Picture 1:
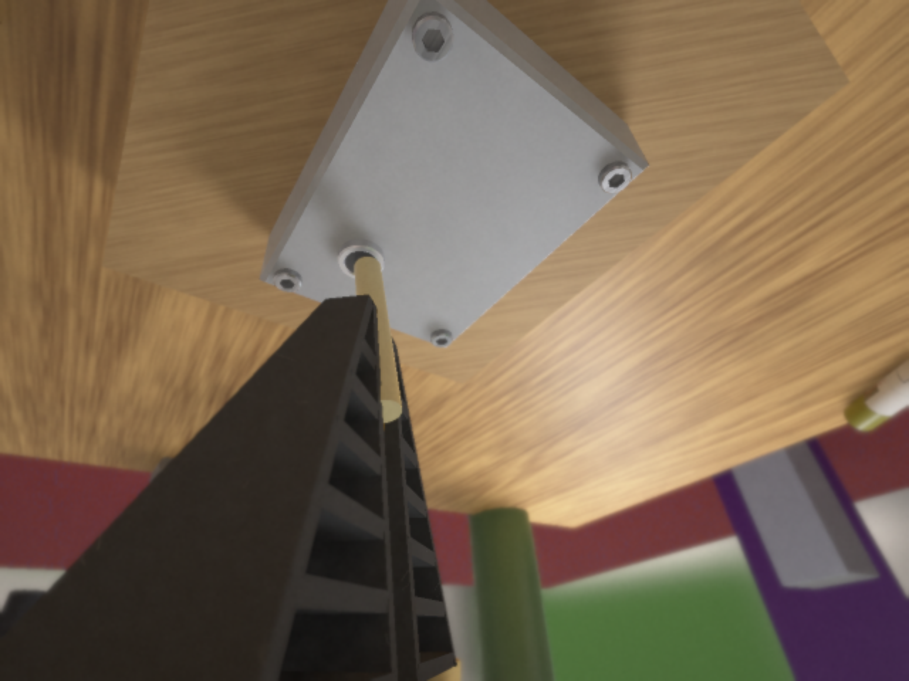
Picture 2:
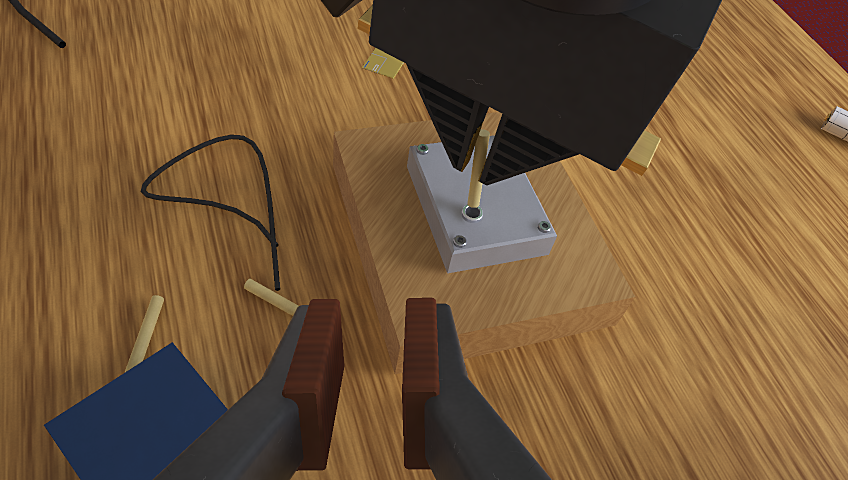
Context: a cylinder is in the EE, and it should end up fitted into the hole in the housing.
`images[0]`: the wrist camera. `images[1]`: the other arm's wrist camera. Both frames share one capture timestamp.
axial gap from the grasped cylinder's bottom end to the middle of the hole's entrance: 3 mm
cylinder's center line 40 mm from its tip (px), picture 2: [482, 137]
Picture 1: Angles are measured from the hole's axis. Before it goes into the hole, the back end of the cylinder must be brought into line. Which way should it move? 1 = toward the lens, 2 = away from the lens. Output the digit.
2
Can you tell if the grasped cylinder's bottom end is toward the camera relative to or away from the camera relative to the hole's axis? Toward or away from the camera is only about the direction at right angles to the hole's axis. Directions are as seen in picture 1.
toward
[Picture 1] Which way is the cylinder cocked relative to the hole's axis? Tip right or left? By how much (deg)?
left, 5°
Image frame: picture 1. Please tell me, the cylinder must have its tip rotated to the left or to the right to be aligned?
To the right.
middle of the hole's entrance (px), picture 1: [361, 264]
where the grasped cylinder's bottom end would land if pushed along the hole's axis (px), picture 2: [472, 207]
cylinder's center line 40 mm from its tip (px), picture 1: [382, 401]
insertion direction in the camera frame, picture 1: [-0.08, -0.81, 0.58]
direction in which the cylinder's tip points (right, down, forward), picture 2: [-0.06, 0.75, 0.66]
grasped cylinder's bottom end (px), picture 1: [367, 268]
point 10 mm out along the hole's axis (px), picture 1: [359, 295]
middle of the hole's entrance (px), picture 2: [472, 211]
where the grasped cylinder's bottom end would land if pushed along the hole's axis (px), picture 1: [368, 258]
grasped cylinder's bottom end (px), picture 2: [473, 203]
